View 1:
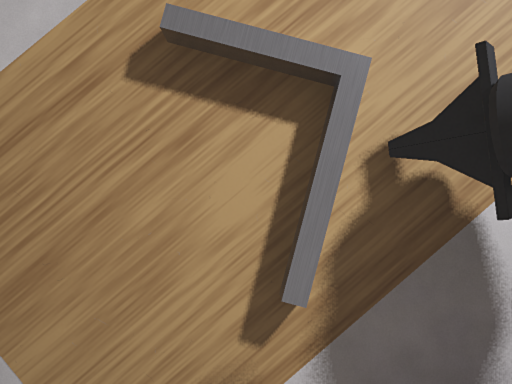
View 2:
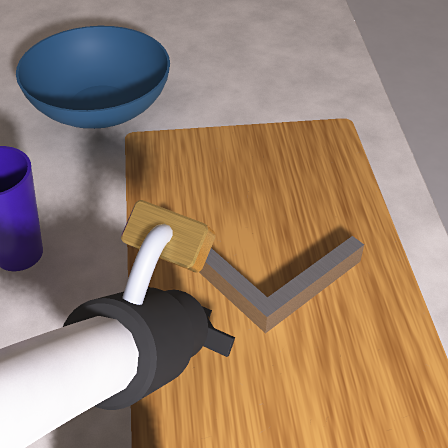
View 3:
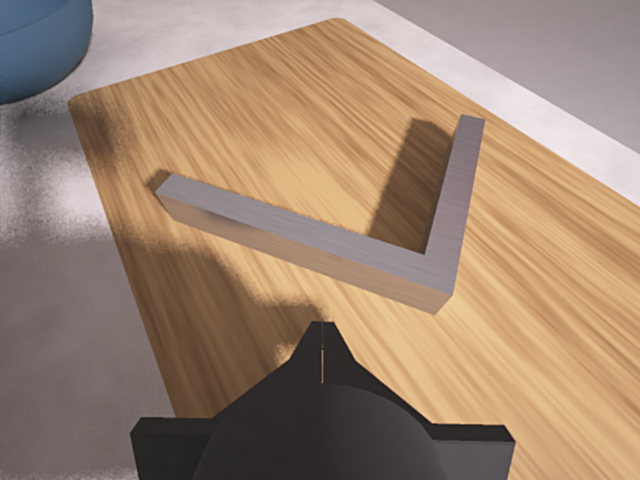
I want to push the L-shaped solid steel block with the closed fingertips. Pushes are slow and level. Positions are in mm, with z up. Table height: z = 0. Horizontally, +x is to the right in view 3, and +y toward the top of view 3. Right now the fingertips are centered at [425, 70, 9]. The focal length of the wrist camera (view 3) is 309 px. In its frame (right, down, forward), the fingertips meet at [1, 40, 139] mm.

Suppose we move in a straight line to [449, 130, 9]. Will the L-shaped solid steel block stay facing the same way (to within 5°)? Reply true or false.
true
